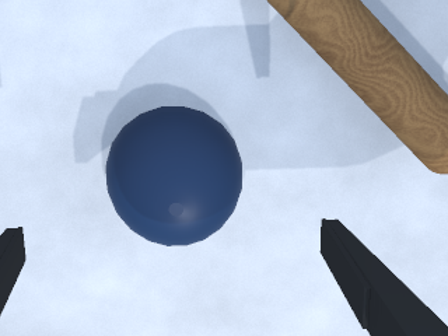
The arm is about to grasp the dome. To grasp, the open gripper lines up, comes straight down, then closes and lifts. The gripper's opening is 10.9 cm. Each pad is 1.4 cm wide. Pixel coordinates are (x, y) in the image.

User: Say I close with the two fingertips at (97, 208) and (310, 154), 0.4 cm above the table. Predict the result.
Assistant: It's held firmly, and lifts cleanly.
